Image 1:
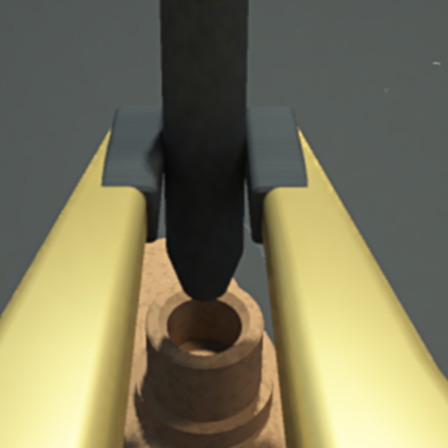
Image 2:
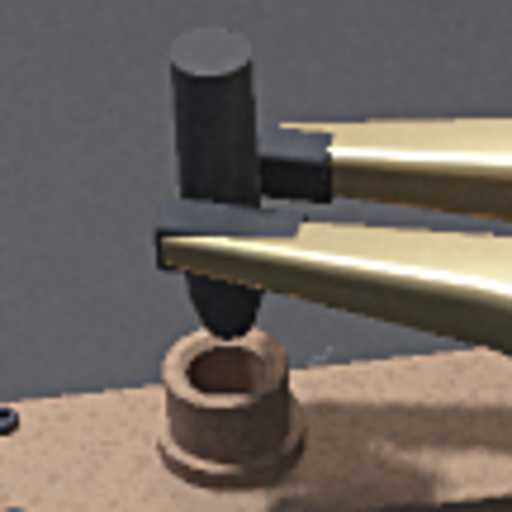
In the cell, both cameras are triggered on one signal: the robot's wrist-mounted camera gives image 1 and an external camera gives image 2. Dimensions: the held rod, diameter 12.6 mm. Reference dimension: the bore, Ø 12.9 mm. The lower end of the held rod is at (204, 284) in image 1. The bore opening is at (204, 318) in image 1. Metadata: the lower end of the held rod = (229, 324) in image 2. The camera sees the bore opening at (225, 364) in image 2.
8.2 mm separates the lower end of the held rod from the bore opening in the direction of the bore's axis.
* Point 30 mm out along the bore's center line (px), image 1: (204, 165)
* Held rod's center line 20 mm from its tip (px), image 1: (204, 180)
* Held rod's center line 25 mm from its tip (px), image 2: (220, 197)
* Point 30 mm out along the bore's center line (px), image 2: (213, 213)
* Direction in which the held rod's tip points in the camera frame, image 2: [0.08, 0.88, 0.47]
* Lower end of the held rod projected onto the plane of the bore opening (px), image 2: (232, 365)
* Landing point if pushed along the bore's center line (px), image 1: (204, 323)
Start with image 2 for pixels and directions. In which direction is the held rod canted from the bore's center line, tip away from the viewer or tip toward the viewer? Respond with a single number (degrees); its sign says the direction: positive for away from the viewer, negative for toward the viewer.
0
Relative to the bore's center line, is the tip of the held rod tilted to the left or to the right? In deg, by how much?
1° left
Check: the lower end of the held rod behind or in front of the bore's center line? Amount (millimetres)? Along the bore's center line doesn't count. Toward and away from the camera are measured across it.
0.2 mm in front
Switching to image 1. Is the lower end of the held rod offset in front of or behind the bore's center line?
In front
